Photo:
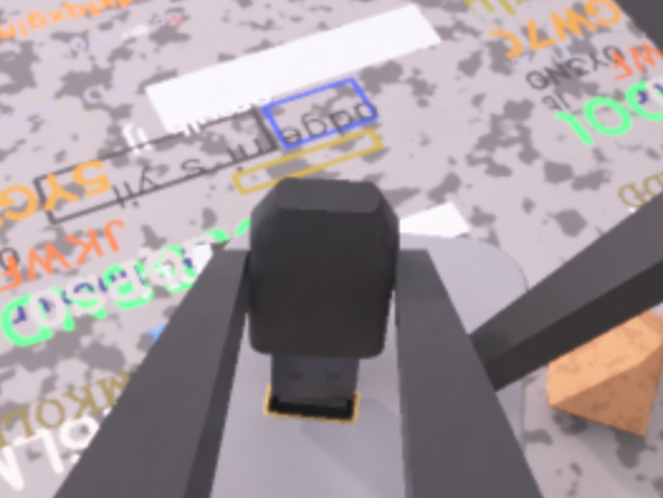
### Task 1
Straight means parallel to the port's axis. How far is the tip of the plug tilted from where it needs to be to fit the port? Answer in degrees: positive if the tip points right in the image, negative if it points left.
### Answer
-4.1°
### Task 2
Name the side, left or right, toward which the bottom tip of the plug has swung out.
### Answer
left
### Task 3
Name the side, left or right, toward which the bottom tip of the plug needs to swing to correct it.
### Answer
right
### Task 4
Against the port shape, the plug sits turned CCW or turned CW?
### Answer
CCW
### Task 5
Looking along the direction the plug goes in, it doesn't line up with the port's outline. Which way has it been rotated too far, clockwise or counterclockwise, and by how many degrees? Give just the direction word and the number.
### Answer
counterclockwise 6.8
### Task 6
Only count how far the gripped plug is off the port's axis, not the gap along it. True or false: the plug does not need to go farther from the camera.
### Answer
True
